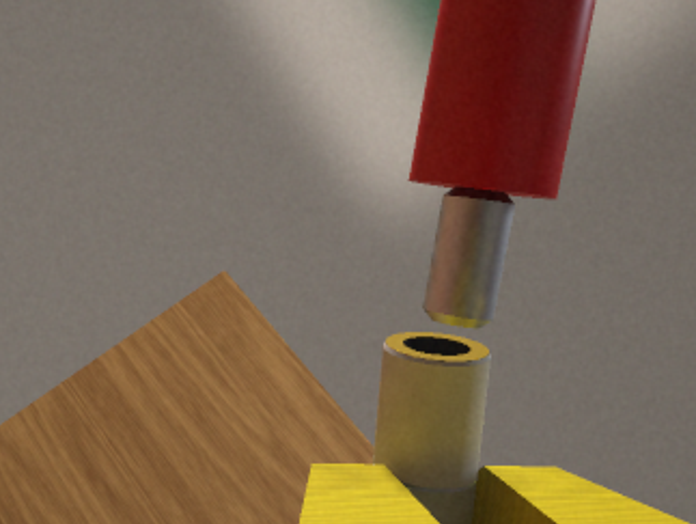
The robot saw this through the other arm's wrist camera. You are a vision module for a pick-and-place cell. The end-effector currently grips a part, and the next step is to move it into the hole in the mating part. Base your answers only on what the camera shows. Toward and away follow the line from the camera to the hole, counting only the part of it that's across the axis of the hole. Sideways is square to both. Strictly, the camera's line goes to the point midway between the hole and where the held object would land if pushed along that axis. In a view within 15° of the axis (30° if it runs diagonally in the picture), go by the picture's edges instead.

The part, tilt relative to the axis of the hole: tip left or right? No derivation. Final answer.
left
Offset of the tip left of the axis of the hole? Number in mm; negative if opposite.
-1.4
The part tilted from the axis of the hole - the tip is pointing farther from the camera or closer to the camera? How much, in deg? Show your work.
If it were straight, the part would be seen about 76° from end-on
It's seen about 84° from end-on
Its back end leans 84 - 76 = 8° farther from the camera, so its tip points closer to the camera
Answer: 8 deg closer
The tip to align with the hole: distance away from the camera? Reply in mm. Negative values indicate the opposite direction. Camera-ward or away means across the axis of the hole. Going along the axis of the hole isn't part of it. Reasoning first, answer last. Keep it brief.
Tip at (455, 323), hole at (436, 346)
Gap along the axis ≈ 4.6 mm
Pushed straight in, it lands at (449, 376)
Its miss has a component of 28.5 px closer to the camera
Scale that way ≈ 3.27 px/mm
Offset = 28.5 / 3.27 = 8.7 mm
Answer: 8.7
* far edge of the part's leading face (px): (455, 321)
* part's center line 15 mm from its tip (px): (490, 139)
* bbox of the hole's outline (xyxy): [402, 337, 470, 356]
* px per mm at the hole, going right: 11.5
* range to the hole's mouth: 9.1 cm
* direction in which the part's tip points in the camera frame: [-0.14, 0.98, 0.13]
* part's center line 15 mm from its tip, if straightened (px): (475, 138)
